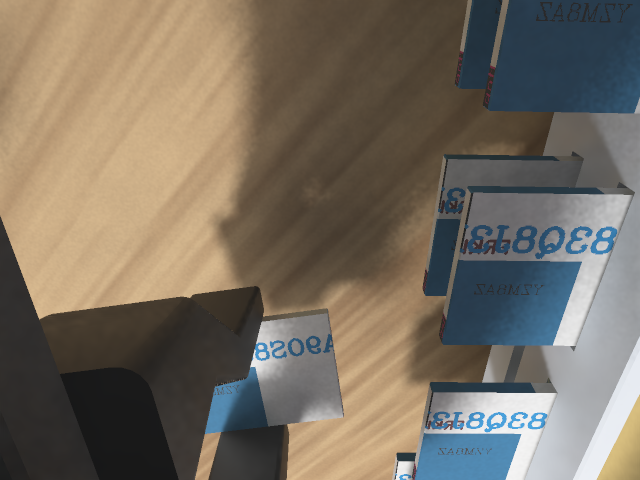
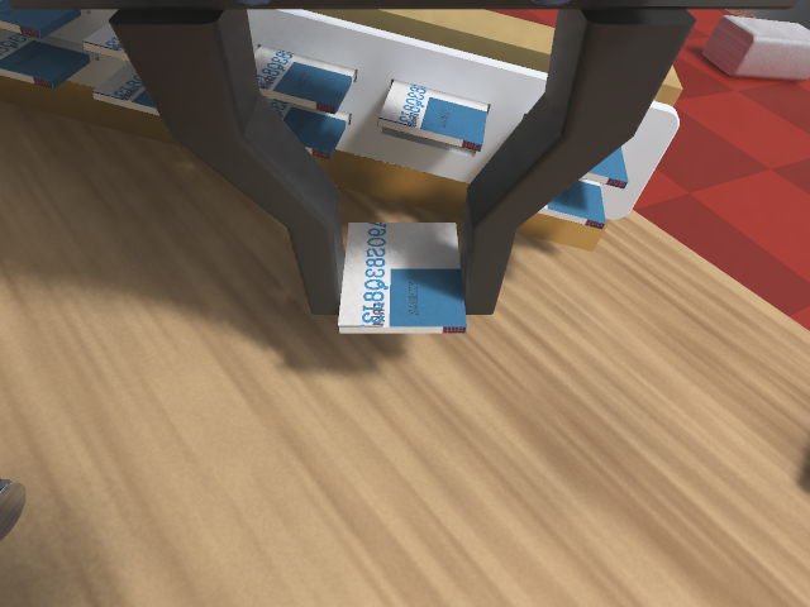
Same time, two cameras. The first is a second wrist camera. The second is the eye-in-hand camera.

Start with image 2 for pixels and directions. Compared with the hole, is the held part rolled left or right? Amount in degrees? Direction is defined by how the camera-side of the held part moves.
left, 11 degrees
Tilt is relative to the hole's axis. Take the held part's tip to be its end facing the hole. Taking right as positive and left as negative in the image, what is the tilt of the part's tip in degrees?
-9°
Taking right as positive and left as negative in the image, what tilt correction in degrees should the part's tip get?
9°
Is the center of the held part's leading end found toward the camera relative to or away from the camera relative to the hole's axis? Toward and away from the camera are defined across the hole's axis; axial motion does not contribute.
away
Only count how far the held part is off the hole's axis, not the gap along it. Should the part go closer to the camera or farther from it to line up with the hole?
Closer
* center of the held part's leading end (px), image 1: [336, 364]
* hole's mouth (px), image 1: [507, 385]
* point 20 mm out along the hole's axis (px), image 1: [404, 384]
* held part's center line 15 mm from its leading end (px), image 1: [261, 373]
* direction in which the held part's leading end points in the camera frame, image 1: [0.99, -0.14, -0.05]
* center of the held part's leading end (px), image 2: [402, 225]
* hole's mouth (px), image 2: [429, 139]
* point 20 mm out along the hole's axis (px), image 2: [418, 180]
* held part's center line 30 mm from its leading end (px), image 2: [402, 322]
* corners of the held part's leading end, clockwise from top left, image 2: [349, 222], [455, 222], [455, 229], [349, 229]
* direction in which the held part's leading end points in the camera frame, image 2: [0.00, -0.70, 0.71]
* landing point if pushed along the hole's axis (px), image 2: [422, 152]
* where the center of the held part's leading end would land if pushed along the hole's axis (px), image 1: [501, 365]
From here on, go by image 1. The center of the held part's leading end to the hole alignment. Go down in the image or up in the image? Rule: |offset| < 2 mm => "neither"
down
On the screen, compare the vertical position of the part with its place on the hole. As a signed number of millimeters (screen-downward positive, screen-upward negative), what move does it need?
+3.7 mm
